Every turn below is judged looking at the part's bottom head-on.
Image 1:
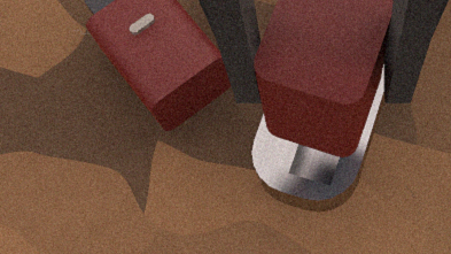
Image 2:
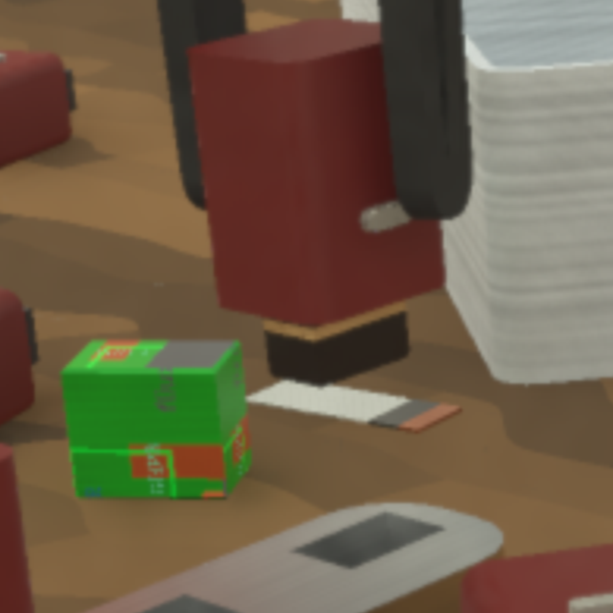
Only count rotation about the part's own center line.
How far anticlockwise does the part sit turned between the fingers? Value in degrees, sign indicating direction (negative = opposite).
19

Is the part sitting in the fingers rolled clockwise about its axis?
no
